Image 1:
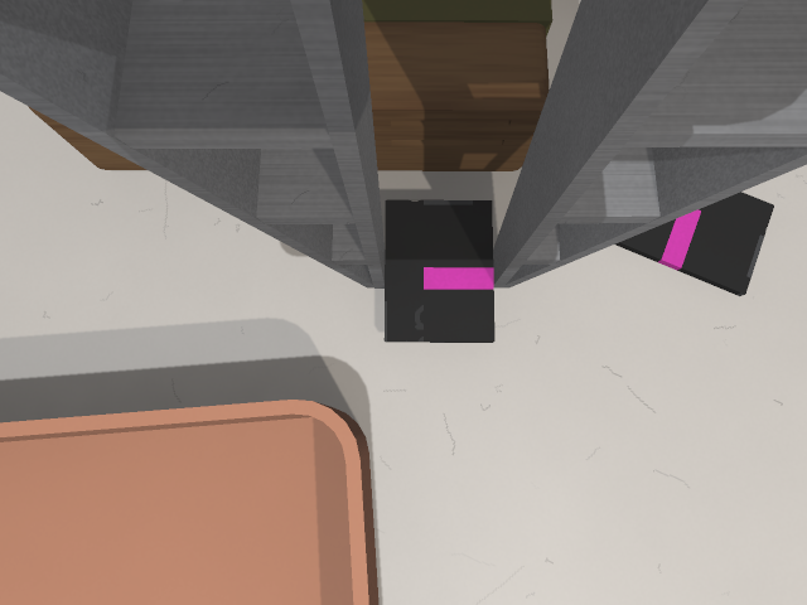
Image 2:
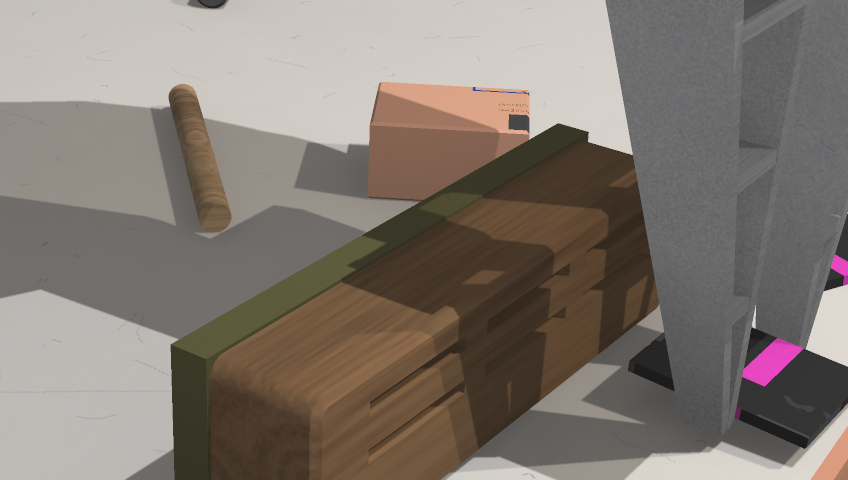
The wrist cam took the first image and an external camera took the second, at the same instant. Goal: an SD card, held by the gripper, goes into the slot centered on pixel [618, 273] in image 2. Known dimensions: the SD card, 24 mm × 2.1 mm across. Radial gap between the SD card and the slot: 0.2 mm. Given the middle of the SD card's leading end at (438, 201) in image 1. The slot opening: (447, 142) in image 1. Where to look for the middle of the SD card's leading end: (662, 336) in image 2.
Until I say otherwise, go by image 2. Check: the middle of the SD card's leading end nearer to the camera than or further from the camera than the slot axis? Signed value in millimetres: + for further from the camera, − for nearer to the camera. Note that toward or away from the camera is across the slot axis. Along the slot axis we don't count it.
2.7
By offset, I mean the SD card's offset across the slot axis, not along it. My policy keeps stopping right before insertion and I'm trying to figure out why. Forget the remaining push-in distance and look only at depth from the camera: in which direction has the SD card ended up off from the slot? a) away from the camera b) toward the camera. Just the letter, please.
a
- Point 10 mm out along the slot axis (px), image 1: (448, 185)
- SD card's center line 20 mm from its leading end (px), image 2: (769, 382)
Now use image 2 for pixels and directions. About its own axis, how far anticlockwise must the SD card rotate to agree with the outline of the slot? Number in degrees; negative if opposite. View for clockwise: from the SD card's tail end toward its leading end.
-1
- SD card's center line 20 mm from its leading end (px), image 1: (439, 288)
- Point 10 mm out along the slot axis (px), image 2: (670, 291)
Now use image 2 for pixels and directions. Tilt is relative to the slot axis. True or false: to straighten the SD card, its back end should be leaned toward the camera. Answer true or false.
true
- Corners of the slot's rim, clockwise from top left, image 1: (391, 139), (504, 140), (502, 145), (391, 145)
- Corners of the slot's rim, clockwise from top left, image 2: (583, 293), (652, 242), (651, 255), (581, 306)
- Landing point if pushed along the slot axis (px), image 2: (609, 318)
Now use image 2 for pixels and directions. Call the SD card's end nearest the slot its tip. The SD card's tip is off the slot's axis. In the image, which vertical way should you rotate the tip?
Down
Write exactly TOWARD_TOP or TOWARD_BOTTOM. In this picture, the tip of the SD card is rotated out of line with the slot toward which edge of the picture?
TOWARD_TOP
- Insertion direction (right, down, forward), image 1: [0.00, -0.98, 0.22]
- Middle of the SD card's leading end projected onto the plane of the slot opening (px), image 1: (437, 159)
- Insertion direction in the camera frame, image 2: [-0.82, -0.28, 0.50]
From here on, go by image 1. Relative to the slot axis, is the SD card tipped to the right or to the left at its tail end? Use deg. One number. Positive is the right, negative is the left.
0
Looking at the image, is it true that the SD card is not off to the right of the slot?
Yes
